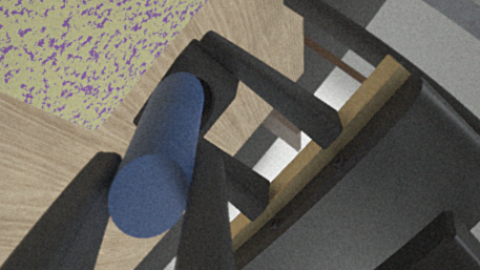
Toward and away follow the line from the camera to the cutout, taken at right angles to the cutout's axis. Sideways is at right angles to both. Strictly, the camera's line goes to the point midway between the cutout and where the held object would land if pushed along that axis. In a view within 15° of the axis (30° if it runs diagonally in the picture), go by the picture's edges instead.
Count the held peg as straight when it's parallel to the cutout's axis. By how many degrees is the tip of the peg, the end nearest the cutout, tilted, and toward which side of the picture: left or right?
6° to the left

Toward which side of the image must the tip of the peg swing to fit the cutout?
Right

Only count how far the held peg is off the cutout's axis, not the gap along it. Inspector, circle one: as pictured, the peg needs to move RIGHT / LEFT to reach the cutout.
Right

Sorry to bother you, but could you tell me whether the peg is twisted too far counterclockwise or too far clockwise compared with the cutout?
Counterclockwise

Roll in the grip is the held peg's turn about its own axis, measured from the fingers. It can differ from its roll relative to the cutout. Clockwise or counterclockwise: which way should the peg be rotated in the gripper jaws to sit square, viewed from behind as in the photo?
Counterclockwise

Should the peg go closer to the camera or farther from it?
Farther

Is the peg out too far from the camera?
No
